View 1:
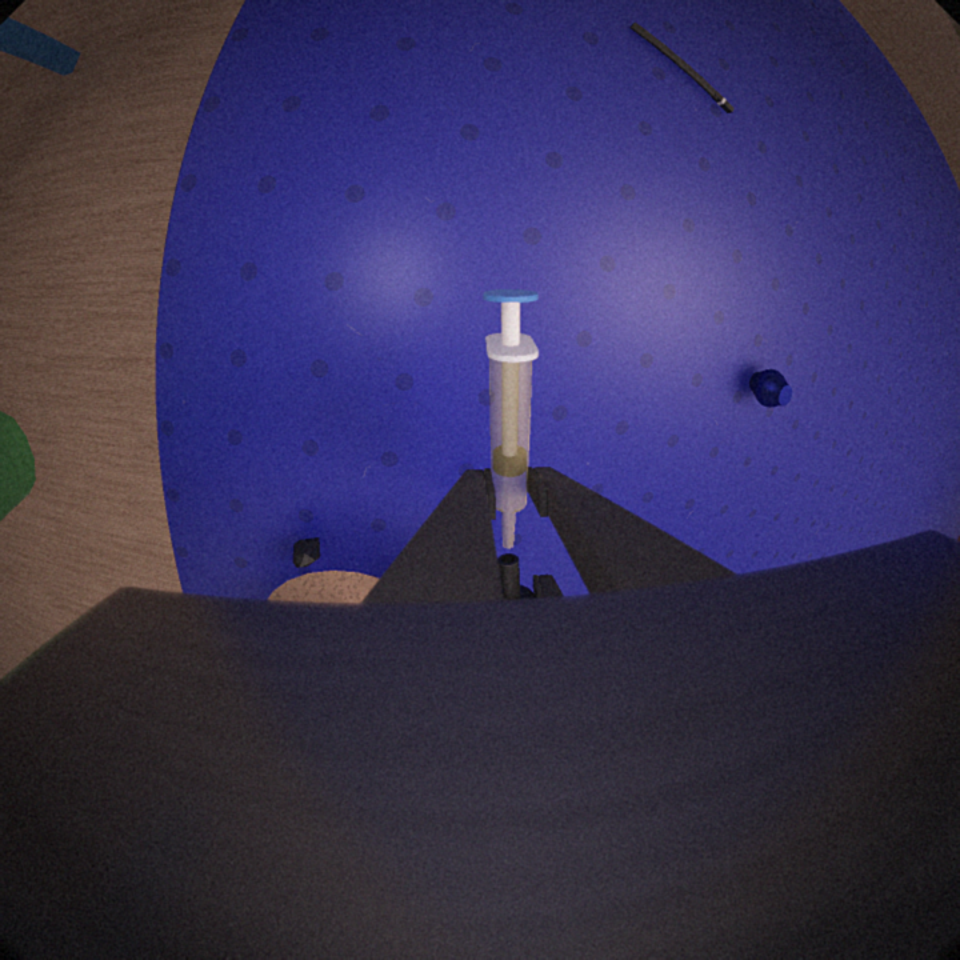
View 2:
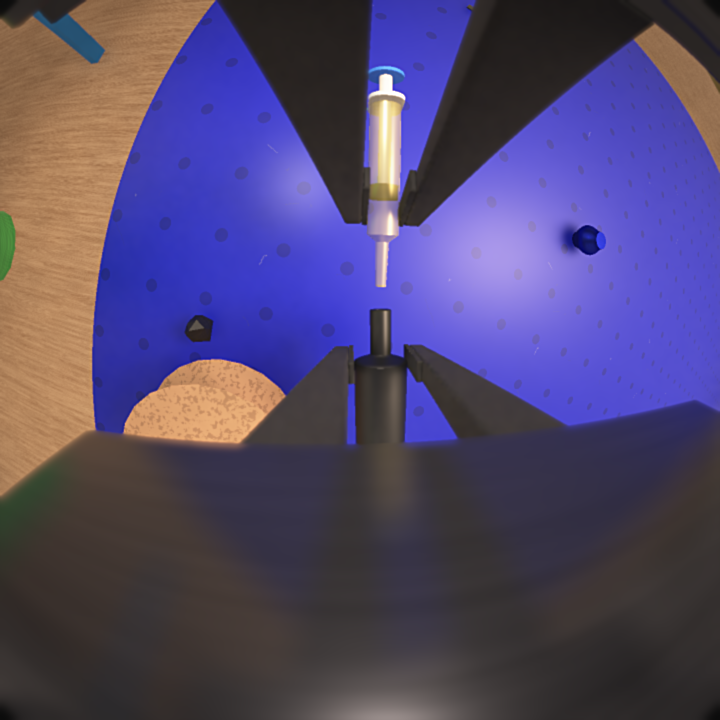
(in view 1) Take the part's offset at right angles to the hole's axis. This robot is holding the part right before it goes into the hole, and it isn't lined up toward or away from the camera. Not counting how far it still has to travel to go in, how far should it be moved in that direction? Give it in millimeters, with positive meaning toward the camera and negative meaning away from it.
-3.9 mm
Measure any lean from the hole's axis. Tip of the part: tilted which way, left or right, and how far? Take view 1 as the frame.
3° to the left
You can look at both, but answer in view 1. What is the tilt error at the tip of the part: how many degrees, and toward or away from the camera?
10° away from the camera
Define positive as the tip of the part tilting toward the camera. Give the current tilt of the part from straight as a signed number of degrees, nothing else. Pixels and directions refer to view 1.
-10
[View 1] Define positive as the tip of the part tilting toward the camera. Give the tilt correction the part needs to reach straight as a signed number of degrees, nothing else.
10
